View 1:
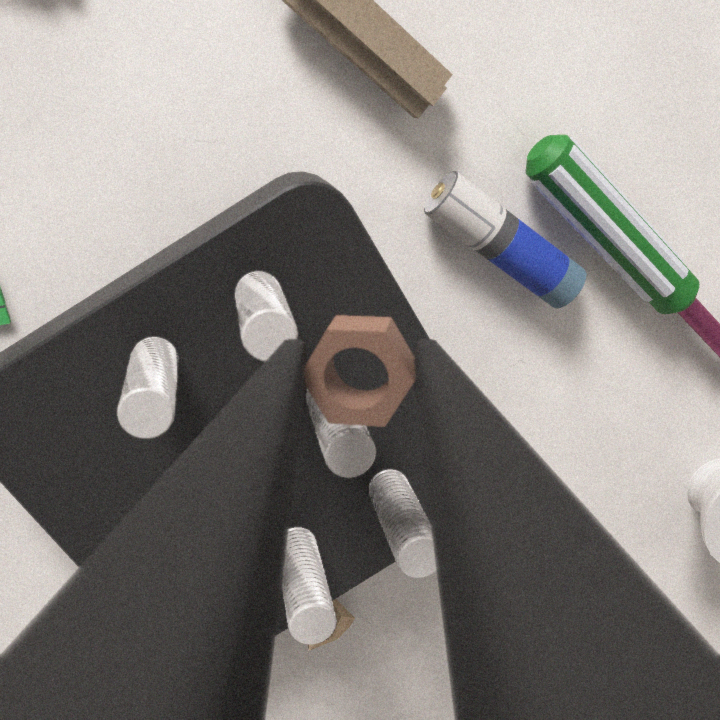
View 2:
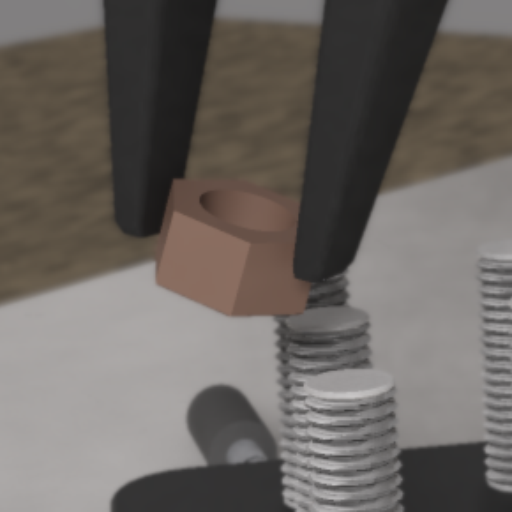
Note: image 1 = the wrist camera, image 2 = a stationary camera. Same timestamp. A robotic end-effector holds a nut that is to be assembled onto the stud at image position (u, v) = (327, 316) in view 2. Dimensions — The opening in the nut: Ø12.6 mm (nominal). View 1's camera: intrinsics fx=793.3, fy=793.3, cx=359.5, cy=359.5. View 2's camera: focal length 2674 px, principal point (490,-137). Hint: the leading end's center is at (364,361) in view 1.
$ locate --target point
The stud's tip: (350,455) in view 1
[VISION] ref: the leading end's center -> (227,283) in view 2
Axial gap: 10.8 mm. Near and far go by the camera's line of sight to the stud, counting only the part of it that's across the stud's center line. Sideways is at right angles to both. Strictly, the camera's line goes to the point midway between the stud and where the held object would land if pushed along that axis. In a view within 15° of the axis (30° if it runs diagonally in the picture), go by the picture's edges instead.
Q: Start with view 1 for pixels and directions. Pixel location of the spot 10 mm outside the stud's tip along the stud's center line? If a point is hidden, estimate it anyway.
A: (359,475)

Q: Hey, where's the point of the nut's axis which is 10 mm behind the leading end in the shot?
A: (356,378)

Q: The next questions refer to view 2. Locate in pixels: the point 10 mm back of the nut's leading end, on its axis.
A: (247,211)

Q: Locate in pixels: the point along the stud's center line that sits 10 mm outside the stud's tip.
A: (323,244)

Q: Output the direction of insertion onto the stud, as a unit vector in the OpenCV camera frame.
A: [0.05, 1.00, 0.08]

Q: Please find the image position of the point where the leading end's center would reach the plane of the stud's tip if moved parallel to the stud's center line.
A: (232,365)

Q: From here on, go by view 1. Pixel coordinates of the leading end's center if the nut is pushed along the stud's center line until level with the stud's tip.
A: (354,345)

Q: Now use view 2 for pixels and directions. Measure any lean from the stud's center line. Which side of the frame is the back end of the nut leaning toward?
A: Right

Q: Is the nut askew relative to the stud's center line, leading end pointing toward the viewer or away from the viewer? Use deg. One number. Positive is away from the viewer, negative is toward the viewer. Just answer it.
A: 10

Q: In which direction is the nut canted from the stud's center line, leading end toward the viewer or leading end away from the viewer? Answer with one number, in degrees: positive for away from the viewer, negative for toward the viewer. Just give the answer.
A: 10

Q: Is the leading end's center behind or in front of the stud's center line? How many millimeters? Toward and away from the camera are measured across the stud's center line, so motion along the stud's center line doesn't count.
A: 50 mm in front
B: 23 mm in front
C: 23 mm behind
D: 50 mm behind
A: B

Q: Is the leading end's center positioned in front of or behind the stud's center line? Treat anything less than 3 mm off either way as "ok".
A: in front

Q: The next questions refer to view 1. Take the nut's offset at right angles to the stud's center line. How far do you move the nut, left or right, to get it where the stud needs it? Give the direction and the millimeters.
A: 11 mm left

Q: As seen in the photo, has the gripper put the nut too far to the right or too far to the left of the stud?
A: It has put it too far to the right.
